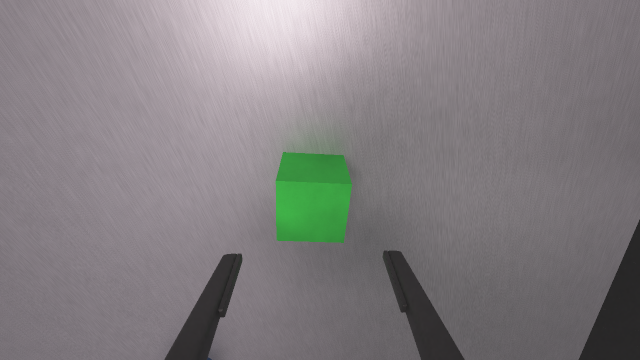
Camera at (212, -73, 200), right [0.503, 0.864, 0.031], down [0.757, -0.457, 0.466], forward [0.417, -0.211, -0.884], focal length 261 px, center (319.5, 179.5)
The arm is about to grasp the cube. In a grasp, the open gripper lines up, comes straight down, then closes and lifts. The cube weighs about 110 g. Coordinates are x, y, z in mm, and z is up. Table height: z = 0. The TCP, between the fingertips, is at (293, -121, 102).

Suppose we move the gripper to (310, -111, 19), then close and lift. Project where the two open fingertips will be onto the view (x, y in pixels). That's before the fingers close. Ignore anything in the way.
(290, 189) and (377, 188)

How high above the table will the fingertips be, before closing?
19 mm

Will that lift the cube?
No.

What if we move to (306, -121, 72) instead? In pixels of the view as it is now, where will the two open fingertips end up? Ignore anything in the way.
(266, 236) and (378, 234)

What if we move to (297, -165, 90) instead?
(190, 276) and (311, 273)

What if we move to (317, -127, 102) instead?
(261, 289) and (389, 286)

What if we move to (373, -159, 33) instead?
(281, 274) and (360, 273)

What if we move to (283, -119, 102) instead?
(232, 241) and (377, 238)

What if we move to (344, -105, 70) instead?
(320, 261) and (423, 258)

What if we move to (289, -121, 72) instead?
(250, 216) and (368, 214)
